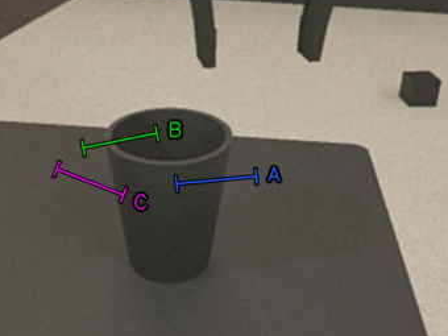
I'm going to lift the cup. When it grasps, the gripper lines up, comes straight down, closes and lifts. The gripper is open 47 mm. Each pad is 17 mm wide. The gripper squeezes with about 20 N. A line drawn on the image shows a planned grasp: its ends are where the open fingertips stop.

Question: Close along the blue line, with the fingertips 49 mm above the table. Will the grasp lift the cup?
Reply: Yes.
